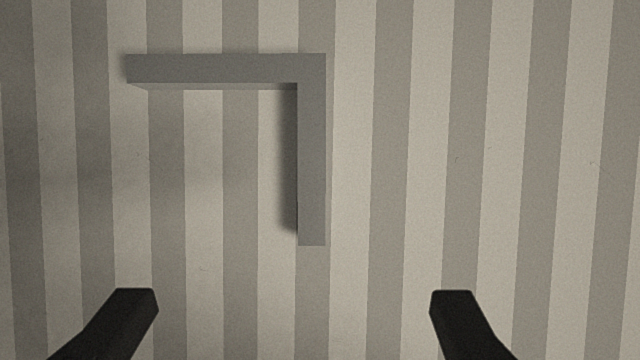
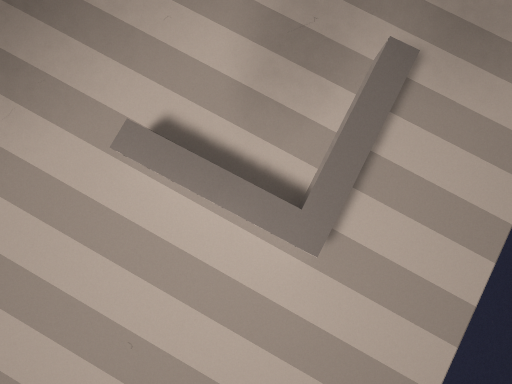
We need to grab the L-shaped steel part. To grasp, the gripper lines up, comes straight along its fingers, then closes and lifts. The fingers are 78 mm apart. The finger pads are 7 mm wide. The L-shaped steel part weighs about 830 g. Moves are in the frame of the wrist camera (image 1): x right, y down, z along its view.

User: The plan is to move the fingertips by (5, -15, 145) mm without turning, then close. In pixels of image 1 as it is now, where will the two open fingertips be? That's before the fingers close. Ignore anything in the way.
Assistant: (262, 207) and (370, 207)

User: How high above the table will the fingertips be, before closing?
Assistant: 6 mm

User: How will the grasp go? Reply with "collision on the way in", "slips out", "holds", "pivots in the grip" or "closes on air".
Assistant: pivots in the grip

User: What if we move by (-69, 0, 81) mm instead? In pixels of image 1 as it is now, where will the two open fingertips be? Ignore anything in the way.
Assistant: (102, 244) and (248, 245)

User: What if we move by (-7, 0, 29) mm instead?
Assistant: (175, 271) and (383, 273)

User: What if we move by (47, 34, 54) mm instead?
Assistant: (320, 331) and (494, 333)

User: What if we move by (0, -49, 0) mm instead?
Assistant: (157, 130) and (429, 129)
